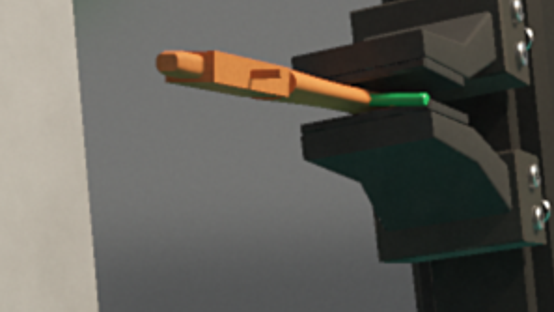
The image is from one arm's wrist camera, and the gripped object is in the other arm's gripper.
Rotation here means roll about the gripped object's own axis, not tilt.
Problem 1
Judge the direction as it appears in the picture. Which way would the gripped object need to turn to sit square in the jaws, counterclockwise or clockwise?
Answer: Counterclockwise
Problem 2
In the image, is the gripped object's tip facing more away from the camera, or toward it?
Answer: Toward
